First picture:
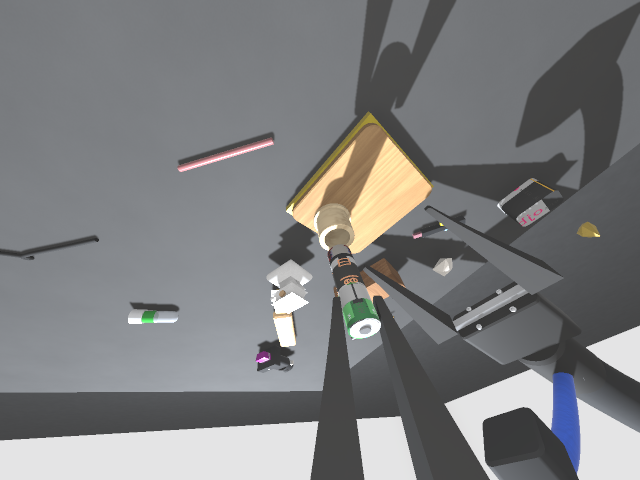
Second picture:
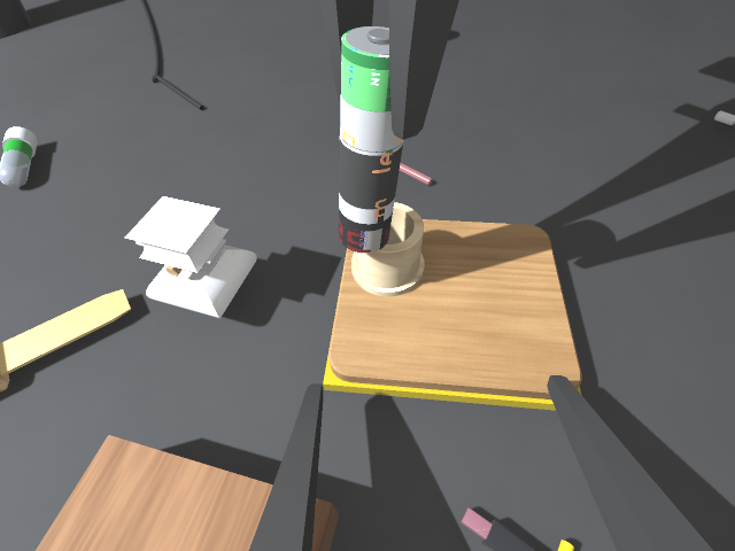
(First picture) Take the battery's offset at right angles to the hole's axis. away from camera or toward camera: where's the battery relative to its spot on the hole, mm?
away from camera, 12.2 mm
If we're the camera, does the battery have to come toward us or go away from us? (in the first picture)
toward us
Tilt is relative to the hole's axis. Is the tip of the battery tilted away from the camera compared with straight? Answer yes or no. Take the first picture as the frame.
yes
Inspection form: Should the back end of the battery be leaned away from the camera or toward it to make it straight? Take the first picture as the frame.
The back end should be leaned 5° away from the camera.
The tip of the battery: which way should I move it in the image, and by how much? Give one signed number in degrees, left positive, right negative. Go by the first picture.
-3°
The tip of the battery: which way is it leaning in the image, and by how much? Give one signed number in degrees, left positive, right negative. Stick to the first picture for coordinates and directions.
3°
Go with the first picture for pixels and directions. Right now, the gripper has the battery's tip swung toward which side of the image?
Left
